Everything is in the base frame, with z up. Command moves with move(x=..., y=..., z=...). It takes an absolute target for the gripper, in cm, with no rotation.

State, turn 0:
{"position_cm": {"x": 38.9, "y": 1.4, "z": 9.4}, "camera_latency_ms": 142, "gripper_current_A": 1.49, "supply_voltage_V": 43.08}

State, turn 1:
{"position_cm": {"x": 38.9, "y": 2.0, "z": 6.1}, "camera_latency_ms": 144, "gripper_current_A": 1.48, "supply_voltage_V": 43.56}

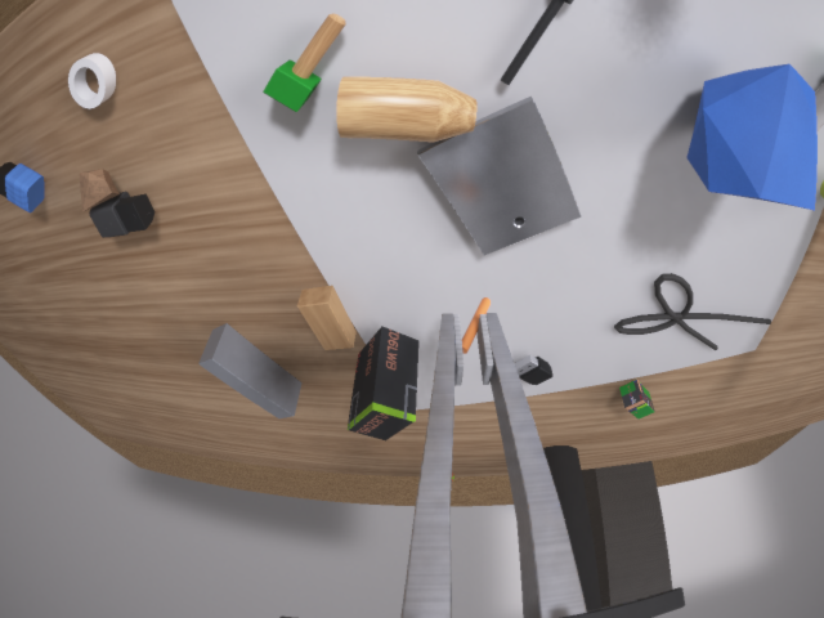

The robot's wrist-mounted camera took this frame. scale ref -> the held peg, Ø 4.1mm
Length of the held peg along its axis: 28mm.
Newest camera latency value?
144 ms
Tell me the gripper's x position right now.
38.9
